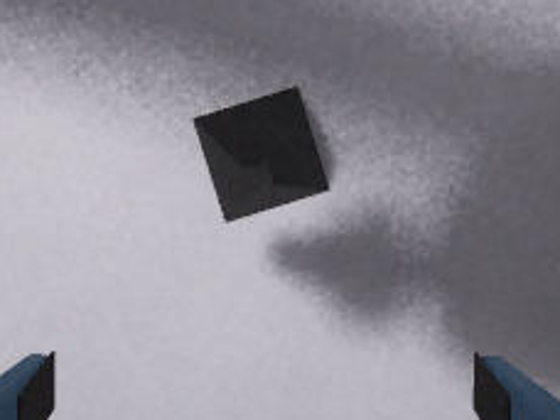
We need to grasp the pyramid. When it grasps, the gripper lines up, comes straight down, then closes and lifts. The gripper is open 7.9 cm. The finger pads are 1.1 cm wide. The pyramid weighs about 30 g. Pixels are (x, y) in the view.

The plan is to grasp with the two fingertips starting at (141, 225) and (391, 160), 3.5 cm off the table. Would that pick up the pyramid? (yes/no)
yes
